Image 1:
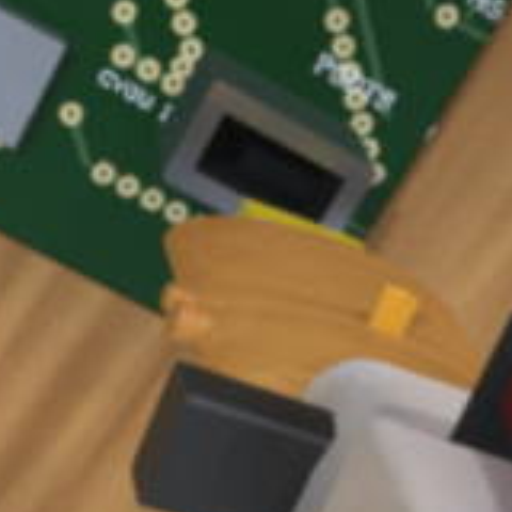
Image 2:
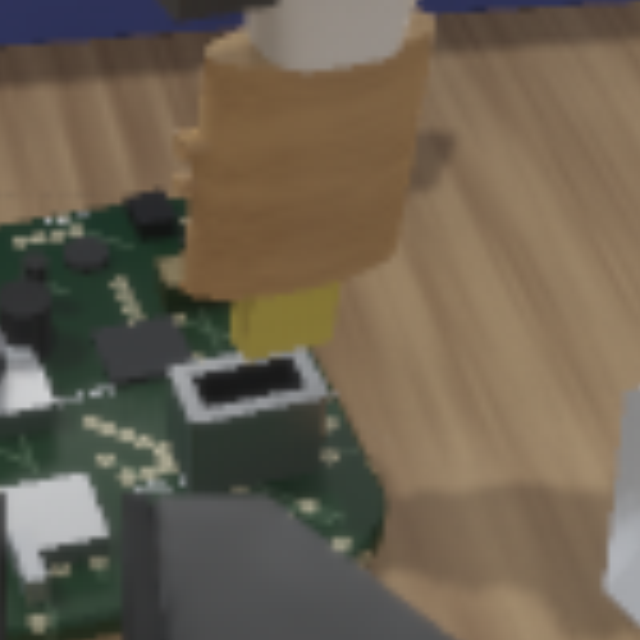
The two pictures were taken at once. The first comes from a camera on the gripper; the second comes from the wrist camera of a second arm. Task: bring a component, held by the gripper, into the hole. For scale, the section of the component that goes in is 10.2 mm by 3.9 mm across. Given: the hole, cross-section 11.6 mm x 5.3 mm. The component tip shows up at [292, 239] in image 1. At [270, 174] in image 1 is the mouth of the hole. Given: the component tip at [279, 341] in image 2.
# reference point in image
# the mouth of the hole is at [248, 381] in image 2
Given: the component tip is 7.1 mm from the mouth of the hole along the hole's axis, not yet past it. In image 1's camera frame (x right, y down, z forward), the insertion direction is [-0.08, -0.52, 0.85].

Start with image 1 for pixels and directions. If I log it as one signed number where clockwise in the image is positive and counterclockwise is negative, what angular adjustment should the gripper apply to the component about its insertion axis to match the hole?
7°
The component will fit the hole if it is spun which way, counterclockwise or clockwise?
clockwise
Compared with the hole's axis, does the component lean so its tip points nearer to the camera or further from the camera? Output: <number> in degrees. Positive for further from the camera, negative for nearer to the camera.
-3
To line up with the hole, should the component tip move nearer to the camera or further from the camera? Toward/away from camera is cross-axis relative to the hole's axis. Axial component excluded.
nearer
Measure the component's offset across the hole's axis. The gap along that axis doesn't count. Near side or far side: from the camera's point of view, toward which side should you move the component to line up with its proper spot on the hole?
Near side
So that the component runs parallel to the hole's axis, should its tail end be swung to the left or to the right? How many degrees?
left, 3°
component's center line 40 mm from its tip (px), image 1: [397, 465]
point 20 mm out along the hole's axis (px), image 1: [296, 254]
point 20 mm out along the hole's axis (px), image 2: [254, 236]
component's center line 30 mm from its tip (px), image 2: [314, 104]
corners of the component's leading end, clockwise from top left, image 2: [230, 340], [312, 321], [328, 342], [245, 362]
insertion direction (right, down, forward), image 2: [0.03, 0.79, 0.61]
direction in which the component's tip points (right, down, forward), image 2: [-0.05, 0.80, 0.60]
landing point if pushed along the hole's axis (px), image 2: [277, 390]
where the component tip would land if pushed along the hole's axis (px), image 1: [283, 212]
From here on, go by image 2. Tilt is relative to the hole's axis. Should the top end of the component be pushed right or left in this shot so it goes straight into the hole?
Left.
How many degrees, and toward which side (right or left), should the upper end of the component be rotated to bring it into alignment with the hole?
4° to the left
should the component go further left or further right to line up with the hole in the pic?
further left
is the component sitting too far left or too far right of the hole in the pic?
too far right
